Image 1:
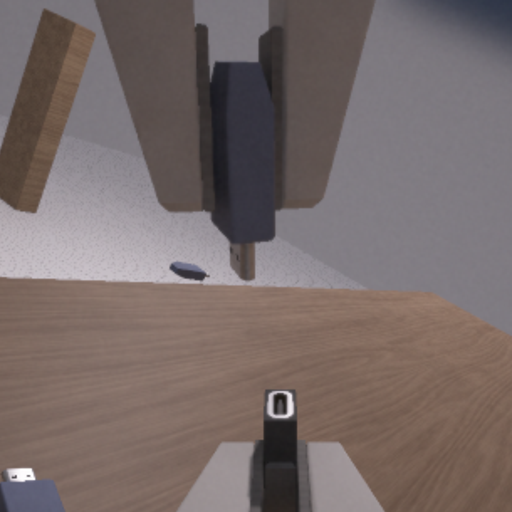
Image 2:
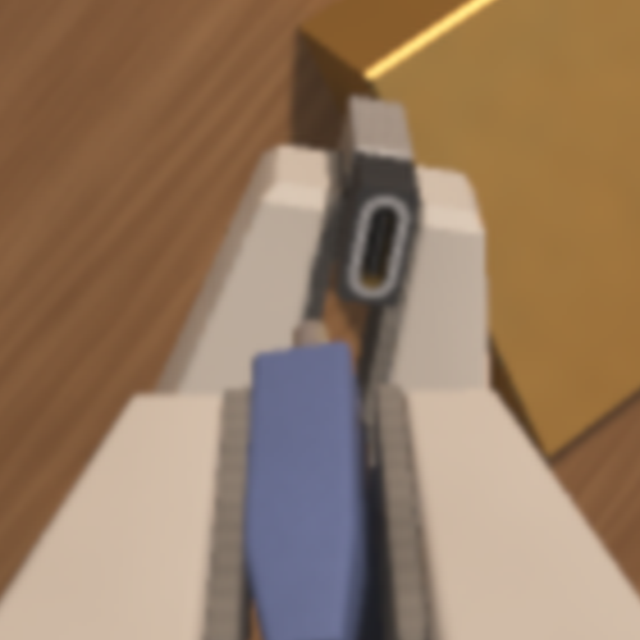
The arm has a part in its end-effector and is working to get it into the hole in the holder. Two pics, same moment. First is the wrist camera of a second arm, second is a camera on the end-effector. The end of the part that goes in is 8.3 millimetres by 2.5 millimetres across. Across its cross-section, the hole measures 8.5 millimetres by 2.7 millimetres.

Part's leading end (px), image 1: (242, 272)
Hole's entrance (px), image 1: (280, 404)
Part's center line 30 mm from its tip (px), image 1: (237, 72)
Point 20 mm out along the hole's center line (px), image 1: (280, 294)
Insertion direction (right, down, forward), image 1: [0.00, 0.95, 0.32]
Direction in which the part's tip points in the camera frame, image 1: [0.00, 0.91, 0.42]
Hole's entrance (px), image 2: (378, 247)
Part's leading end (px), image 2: (316, 364)
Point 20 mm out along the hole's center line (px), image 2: (392, 361)
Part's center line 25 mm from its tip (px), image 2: (316, 615)
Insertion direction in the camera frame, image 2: [-0.02, -0.31, 0.95]
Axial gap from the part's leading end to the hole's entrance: 24 mm
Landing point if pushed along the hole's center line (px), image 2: (312, 229)
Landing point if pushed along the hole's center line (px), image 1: (245, 401)

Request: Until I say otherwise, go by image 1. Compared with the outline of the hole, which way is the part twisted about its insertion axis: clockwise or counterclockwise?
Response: It's twisted counterclockwise.

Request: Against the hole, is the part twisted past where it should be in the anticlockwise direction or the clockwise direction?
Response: anticlockwise

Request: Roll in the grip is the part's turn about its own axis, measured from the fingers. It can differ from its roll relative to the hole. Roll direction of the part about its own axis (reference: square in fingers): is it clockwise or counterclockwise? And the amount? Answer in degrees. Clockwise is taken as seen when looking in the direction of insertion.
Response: Counterclockwise, 9°

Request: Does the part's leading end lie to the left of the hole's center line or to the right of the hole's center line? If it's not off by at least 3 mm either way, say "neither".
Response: Left

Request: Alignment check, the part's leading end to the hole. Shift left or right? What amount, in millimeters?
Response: Right, 6 mm

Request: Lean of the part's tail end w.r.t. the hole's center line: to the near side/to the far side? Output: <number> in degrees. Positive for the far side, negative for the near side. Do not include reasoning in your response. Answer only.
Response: -6

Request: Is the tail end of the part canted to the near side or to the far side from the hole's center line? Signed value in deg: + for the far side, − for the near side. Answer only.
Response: -6

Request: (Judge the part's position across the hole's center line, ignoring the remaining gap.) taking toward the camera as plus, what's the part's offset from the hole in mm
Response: -1 mm

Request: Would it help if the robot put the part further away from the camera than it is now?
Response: No
